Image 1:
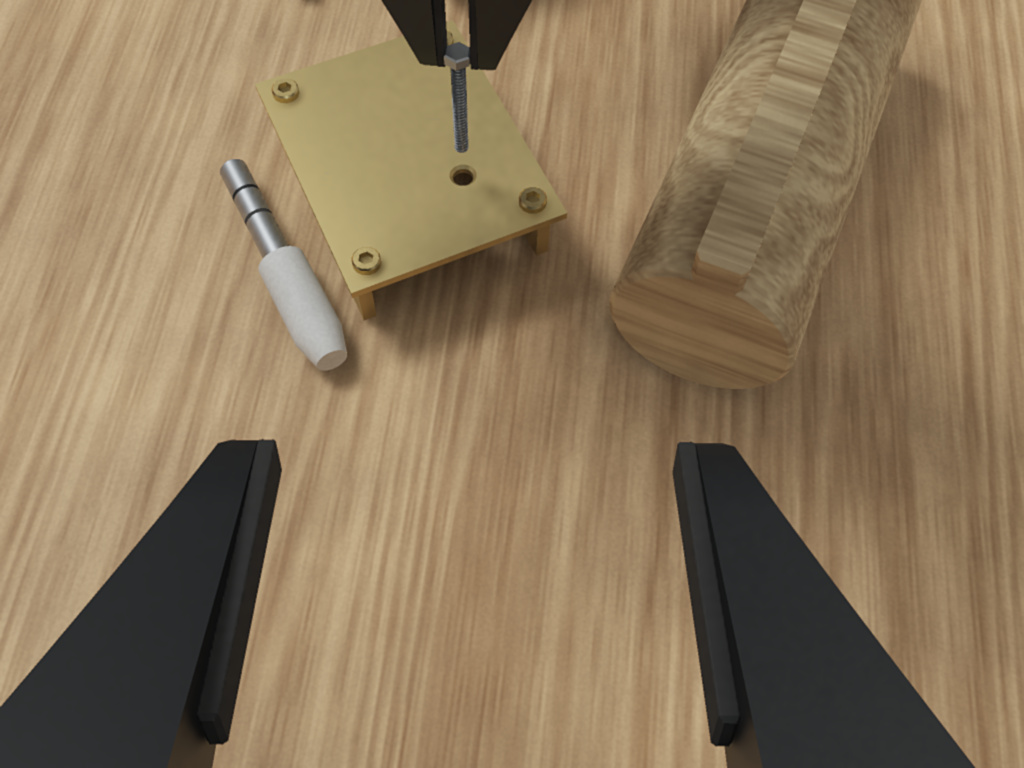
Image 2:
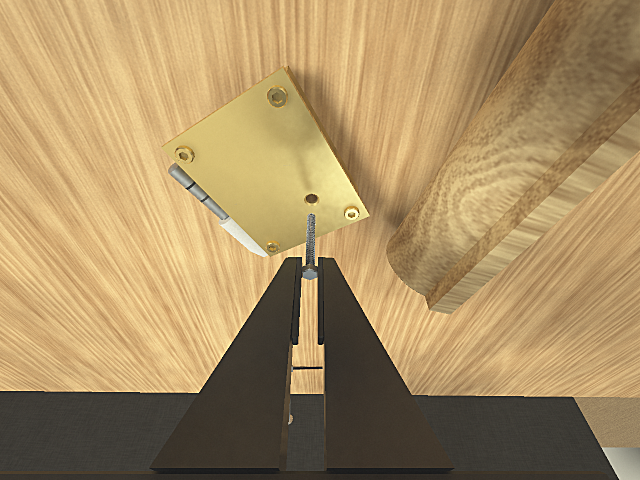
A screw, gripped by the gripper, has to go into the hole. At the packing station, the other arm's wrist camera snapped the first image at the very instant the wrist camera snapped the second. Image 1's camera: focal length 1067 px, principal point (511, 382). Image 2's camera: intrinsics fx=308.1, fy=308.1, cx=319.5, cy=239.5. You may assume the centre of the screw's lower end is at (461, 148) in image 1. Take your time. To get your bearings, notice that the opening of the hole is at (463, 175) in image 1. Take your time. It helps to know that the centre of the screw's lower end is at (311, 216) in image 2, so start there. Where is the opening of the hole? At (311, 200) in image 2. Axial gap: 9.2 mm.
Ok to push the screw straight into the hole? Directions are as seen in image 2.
Yes. It's lined up and straight, so push it straight in.
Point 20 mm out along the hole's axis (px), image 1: (460, 111)
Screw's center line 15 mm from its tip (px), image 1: (459, 97)
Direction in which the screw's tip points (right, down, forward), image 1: [-0.01, 0.46, 0.89]
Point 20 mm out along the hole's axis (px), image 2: (310, 236)
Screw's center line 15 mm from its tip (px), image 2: (310, 245)
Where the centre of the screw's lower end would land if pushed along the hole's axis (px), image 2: (311, 200)
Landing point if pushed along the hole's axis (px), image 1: (462, 176)
